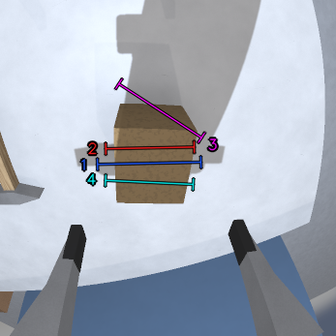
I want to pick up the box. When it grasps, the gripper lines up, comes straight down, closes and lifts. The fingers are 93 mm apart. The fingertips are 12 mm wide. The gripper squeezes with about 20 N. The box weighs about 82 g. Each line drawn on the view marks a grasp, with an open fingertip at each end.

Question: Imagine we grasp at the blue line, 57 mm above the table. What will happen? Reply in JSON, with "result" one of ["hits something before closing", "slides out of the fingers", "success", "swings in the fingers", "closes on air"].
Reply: {"result": "success"}
